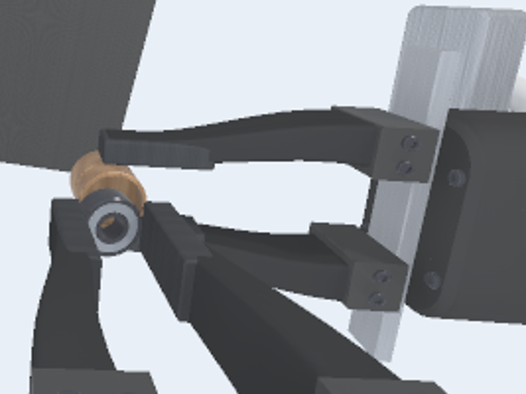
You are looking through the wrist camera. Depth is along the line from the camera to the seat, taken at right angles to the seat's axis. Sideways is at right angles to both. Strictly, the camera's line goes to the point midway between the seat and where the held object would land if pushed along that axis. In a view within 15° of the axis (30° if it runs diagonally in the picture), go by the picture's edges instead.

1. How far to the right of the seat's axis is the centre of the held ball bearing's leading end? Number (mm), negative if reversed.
-4
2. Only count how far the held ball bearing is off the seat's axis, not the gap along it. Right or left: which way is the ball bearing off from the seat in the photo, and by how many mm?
Left, 4 mm
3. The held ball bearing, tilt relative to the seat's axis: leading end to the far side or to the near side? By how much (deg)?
5° to the near side
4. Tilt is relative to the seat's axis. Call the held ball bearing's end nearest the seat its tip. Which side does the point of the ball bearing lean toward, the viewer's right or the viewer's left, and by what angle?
The viewer's left, 7°
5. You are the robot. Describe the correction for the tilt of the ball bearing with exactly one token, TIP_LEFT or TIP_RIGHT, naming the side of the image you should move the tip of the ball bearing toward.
TIP_RIGHT
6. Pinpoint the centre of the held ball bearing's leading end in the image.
x=103, y=216
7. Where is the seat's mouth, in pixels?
x=113, y=204
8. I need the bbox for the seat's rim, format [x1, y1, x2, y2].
[82, 175, 143, 232]
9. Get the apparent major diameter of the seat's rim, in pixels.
61
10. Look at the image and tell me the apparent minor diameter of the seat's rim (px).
56
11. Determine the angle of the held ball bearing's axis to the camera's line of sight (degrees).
32
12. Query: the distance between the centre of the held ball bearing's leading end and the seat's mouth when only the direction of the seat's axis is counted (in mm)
8
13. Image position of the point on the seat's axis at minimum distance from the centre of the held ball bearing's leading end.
x=118, y=214
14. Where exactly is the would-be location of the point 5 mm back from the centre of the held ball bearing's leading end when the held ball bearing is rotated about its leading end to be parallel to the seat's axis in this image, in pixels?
x=106, y=224
